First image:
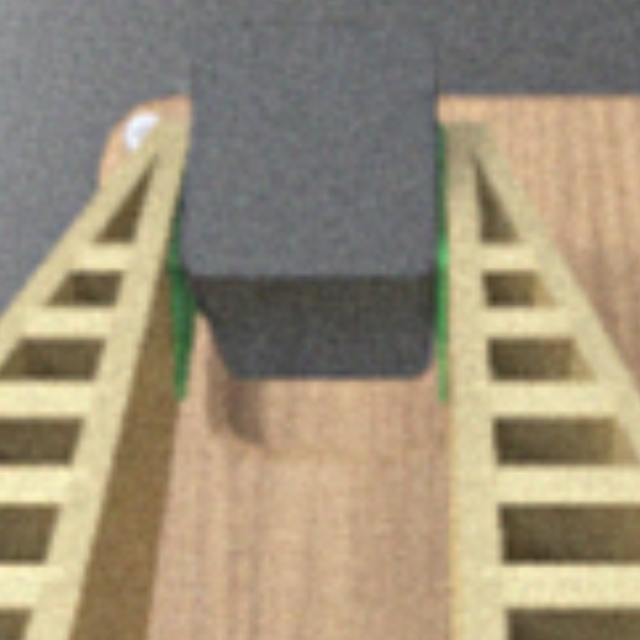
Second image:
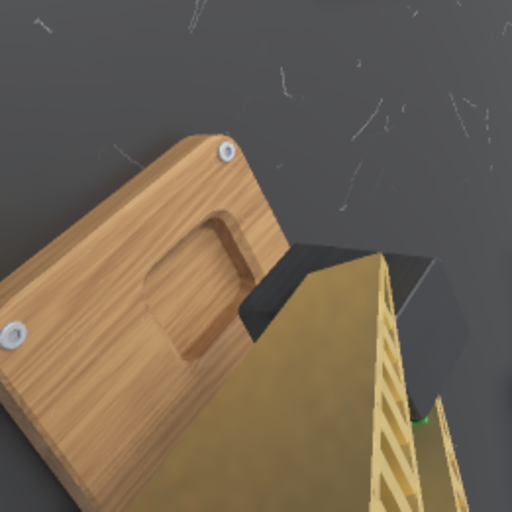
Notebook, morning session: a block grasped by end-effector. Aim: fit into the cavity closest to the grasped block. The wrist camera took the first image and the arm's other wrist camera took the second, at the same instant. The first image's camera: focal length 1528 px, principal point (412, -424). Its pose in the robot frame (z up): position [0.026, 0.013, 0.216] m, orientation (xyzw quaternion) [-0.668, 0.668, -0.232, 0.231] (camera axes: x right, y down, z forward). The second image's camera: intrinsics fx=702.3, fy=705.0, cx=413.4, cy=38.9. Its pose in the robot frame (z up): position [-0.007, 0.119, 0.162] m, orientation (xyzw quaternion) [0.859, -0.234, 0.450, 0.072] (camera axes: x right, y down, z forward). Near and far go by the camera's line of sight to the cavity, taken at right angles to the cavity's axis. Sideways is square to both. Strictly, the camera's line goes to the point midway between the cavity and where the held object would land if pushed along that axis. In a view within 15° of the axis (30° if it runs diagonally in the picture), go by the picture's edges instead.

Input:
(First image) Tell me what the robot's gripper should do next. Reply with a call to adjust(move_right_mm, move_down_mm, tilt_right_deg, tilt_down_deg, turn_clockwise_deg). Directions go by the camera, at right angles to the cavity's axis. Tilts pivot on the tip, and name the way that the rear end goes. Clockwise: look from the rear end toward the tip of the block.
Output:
adjust(-0.4, -1.4, 0, 0, 0)
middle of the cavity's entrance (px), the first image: (338, 317)
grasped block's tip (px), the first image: (331, 266)
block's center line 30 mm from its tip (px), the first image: (317, 180)
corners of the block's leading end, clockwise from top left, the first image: (236, 162), (432, 162), (434, 380), (221, 380)
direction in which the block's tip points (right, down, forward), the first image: [0.00, 0.62, 0.78]
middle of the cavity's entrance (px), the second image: (209, 288)
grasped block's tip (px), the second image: (286, 309)
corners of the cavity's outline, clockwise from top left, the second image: (141, 286), (222, 209), (265, 290), (194, 371)
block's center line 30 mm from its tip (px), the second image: (391, 329)
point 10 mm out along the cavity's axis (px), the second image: (235, 293)
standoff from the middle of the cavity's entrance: 29.0 mm
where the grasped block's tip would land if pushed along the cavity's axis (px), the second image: (205, 293)
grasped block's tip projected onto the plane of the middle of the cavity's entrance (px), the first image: (341, 329)
